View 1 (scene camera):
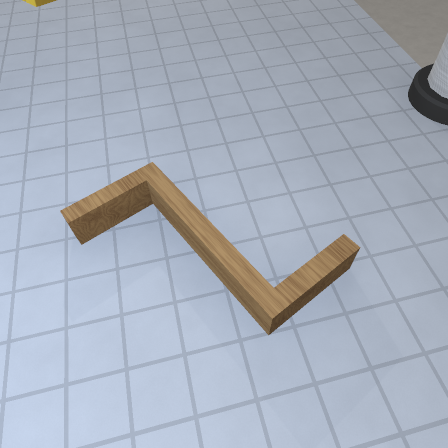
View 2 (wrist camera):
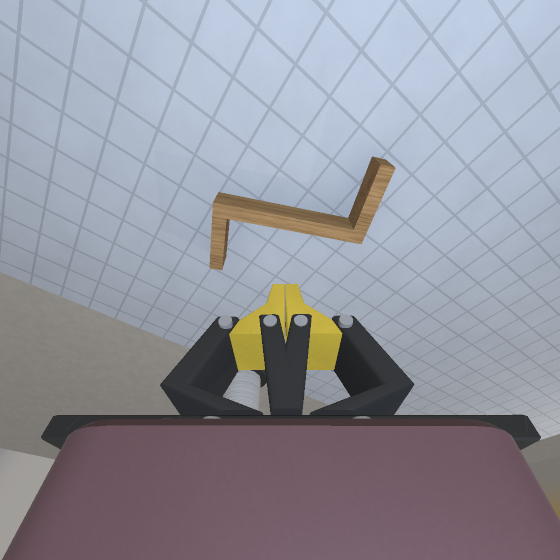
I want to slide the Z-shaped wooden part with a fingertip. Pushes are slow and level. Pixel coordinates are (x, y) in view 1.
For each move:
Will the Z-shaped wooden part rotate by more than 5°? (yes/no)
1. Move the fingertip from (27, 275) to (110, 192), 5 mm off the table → yes
